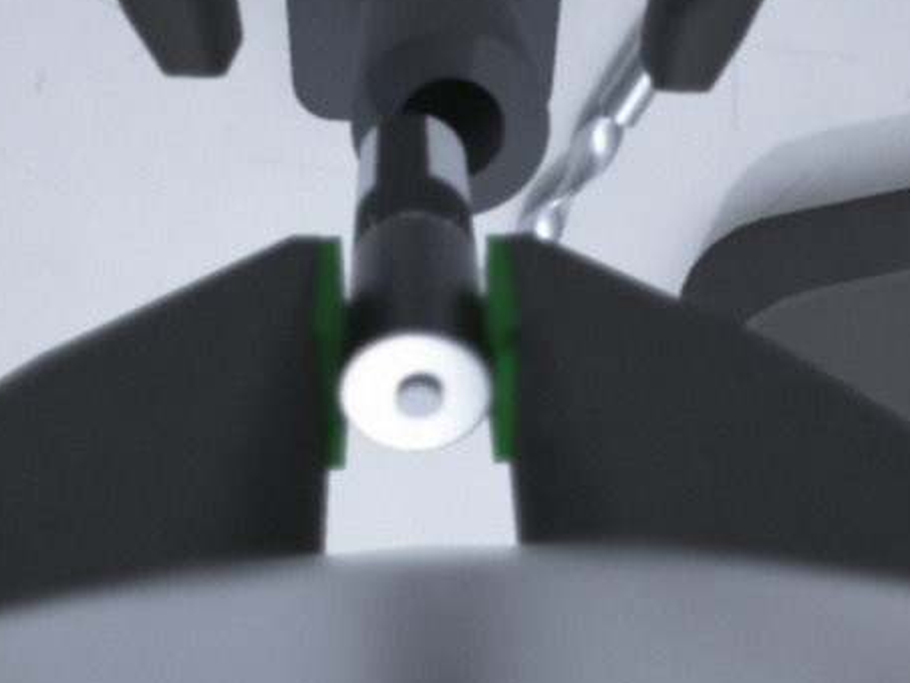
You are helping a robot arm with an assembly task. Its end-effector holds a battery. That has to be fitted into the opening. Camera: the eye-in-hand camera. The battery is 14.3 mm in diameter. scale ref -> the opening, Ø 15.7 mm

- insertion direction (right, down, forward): [-0.10, -0.59, 0.80]
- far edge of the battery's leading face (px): [416, 209]
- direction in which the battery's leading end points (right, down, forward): [-0.10, -0.59, 0.80]
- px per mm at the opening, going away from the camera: 6.5
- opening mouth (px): [451, 130]
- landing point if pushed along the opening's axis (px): [411, 134]
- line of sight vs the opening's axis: 23 degrees
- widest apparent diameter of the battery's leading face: 106 px
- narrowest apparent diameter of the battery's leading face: 96 px
